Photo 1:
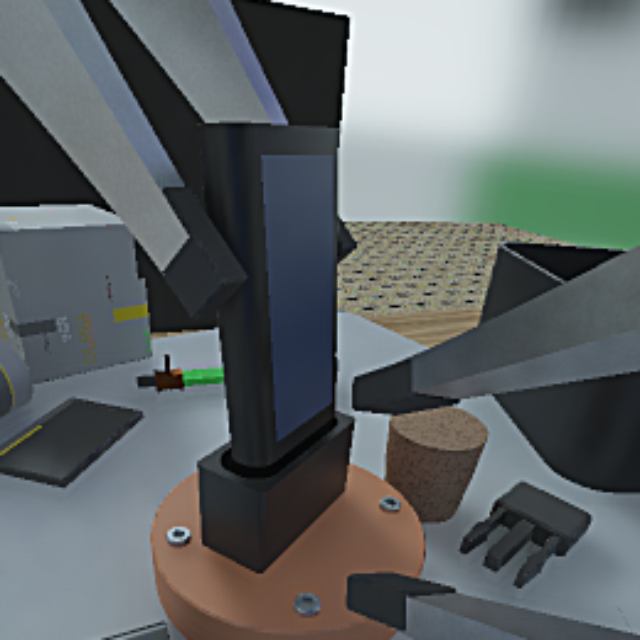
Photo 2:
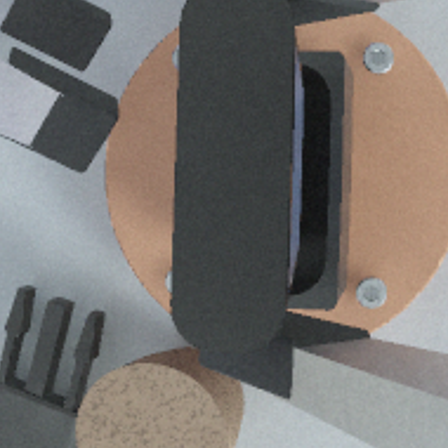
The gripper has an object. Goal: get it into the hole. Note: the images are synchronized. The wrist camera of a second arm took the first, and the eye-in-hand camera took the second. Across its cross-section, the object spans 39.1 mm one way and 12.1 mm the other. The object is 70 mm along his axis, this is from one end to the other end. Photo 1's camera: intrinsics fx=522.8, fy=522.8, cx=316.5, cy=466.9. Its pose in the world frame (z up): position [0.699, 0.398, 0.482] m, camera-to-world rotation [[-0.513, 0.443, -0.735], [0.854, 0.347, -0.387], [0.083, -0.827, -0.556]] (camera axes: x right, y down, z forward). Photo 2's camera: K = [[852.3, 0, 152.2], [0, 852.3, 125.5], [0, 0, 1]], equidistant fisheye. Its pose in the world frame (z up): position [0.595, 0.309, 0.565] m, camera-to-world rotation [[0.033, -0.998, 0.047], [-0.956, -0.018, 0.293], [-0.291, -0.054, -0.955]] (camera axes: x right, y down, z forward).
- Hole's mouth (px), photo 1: [283, 438]
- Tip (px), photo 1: [287, 432]
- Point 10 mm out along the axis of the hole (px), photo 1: [285, 406]
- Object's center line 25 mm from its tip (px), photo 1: [284, 342]
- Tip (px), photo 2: [269, 168]
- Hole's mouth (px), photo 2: [284, 179]
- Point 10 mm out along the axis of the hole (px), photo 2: [276, 179]
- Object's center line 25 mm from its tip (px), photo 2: [260, 168]
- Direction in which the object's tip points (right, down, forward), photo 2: [0.19, 0.05, 0.98]
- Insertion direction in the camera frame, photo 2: [0.29, 0.05, 0.96]
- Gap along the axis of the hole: 0.0036 m
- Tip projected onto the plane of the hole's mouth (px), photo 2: [272, 169]
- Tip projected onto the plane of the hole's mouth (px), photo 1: [287, 444]

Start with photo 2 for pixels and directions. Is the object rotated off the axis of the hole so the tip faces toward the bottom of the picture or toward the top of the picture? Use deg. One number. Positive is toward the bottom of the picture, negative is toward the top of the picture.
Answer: 0

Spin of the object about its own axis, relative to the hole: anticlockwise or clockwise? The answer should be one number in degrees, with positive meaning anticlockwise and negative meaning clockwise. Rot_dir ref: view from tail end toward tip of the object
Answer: 0

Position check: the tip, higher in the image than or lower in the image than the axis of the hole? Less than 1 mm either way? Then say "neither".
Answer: Higher

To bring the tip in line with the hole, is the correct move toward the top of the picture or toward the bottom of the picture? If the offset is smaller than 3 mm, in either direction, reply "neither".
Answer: neither

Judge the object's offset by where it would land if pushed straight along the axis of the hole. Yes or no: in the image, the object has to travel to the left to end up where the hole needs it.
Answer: No

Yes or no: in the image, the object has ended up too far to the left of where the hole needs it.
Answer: Yes

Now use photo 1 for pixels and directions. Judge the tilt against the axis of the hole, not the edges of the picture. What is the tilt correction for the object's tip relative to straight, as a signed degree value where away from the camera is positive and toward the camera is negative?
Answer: +3°
